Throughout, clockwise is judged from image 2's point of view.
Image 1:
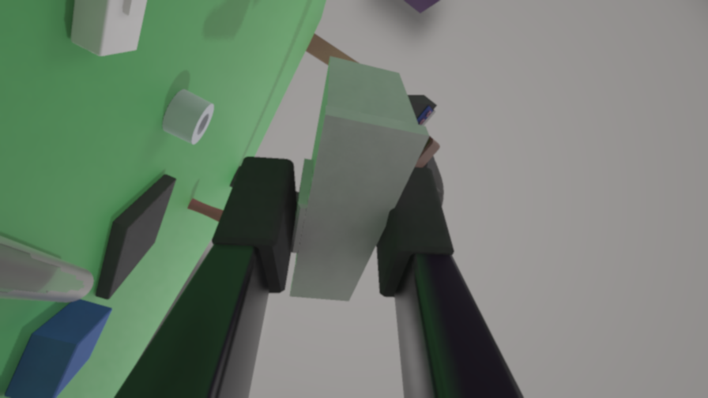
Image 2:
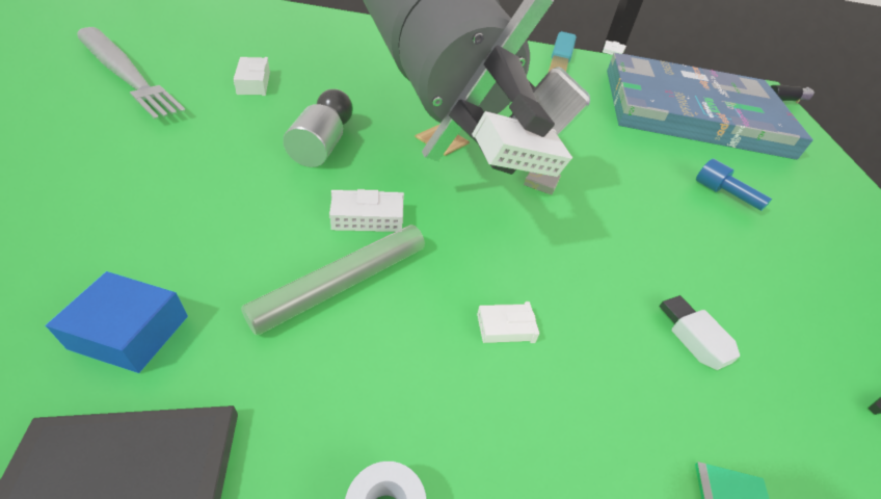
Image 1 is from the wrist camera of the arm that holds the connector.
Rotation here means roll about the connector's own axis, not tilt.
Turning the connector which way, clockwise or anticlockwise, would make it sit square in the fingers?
Clockwise

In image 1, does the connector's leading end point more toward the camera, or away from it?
Away
